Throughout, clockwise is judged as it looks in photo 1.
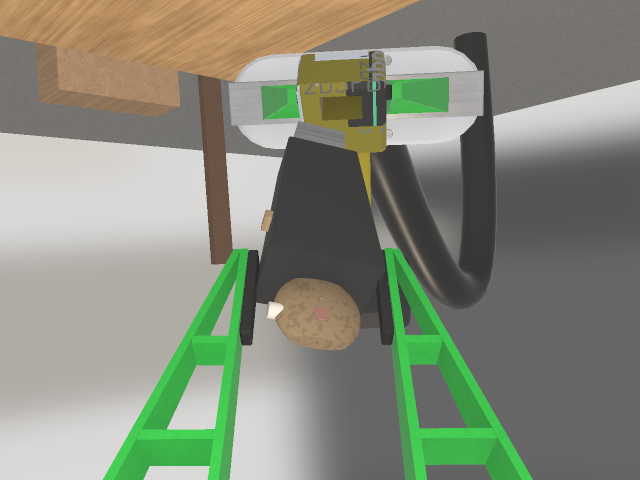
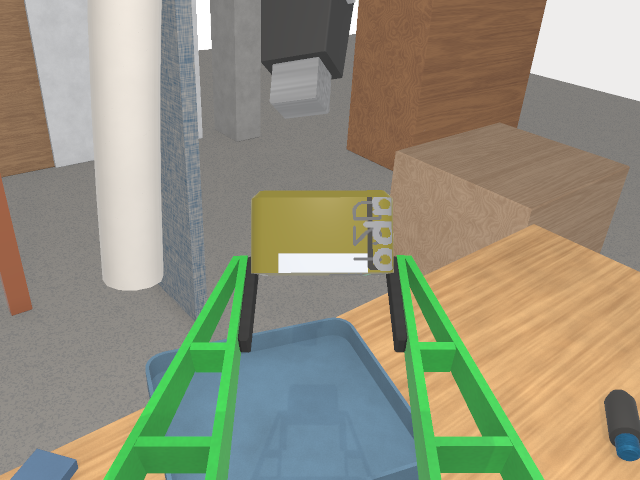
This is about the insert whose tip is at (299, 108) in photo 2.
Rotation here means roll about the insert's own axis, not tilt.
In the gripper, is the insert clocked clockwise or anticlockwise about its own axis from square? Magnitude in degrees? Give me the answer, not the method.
16.0° clockwise
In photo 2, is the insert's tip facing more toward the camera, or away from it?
Toward
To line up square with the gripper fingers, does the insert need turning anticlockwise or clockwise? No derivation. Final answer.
Anticlockwise
